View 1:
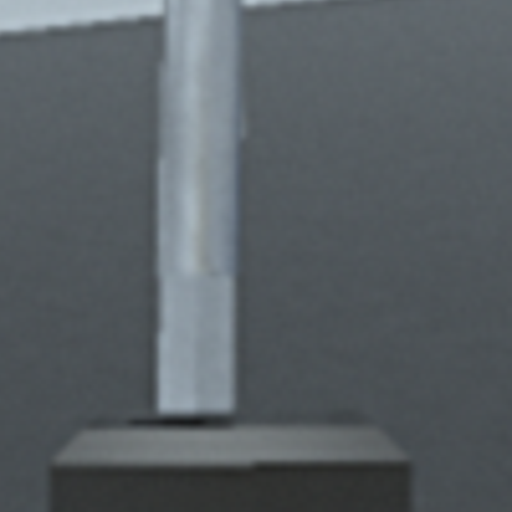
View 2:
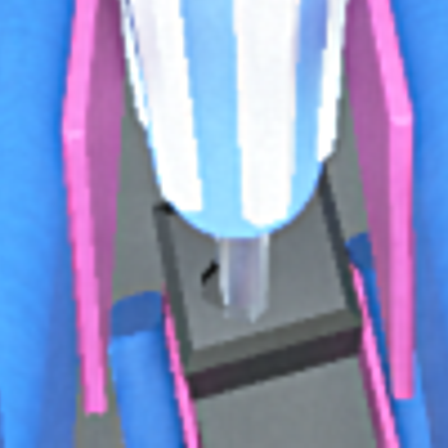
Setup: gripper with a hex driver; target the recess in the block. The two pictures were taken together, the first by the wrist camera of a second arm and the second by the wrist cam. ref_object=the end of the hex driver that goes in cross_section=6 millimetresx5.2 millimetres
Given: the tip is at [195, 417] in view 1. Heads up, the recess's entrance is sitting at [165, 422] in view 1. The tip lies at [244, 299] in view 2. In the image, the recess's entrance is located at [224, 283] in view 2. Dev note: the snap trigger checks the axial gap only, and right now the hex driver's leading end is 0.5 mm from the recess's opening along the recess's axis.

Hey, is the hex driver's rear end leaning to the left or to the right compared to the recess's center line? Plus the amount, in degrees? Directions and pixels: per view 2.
right, 1 deg
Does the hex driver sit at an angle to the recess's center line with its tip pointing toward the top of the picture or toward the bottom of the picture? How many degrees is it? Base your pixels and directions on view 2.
down, 3 deg
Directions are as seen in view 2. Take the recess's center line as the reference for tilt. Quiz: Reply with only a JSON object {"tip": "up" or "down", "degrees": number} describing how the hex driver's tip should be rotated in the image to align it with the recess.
{"tip": "up", "degrees": 3}
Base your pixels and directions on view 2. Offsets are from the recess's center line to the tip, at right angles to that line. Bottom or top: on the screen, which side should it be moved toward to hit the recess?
top
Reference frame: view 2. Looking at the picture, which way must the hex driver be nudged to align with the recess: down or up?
Up
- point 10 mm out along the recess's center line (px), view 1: [164, 284]
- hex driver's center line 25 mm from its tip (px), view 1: [202, 75]
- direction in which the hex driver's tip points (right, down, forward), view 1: [-0.02, 0.98, -0.20]
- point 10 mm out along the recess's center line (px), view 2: [221, 268]
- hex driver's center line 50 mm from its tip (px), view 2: [239, 183]
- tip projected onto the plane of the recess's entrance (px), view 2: [244, 300]
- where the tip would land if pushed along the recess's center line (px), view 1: [195, 424]
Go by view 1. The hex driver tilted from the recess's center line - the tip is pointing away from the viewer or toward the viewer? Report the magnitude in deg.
toward, 3 deg
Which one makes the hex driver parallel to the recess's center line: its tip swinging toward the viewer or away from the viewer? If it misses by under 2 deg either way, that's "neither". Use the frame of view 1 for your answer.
away
